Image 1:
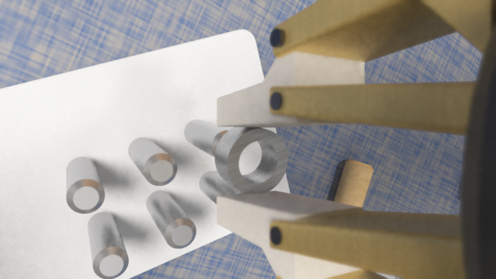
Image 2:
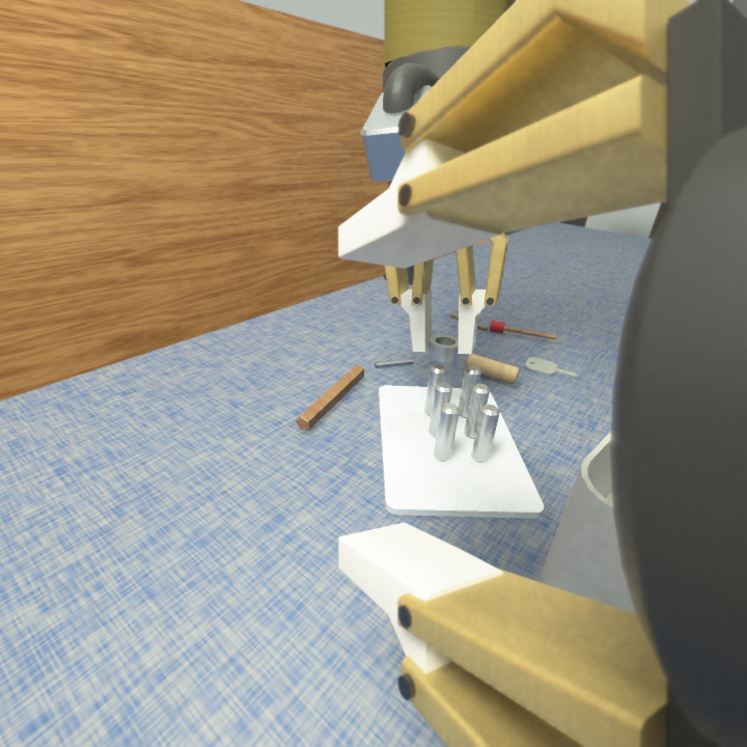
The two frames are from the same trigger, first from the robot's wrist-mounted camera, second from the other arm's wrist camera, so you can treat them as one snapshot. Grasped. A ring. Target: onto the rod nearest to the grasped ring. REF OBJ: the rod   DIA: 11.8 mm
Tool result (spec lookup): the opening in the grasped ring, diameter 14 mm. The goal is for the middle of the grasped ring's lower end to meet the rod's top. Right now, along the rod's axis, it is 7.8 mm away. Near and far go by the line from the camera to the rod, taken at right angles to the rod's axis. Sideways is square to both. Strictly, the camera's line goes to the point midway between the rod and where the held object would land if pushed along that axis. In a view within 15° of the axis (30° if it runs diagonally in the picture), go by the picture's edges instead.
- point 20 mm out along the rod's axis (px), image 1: (251, 157)
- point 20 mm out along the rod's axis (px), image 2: (442, 341)
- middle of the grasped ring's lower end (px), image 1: (243, 155)
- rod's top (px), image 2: (438, 366)
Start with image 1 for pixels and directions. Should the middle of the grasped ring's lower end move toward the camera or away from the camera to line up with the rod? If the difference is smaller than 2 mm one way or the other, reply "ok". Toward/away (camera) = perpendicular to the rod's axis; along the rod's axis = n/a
toward
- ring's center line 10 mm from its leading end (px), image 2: (445, 343)
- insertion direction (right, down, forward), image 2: [-0.06, 0.87, 0.49]
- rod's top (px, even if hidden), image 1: (228, 147)
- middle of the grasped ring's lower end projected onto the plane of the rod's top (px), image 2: (441, 365)
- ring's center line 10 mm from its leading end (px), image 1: (256, 161)
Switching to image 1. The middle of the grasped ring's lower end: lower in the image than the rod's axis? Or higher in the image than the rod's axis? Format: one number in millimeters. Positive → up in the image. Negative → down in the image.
-0.5
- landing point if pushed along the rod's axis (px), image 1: (235, 151)
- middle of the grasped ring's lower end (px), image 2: (443, 355)
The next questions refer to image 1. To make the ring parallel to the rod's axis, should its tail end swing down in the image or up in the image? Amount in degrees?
1° down
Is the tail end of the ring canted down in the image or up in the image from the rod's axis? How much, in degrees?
1° up
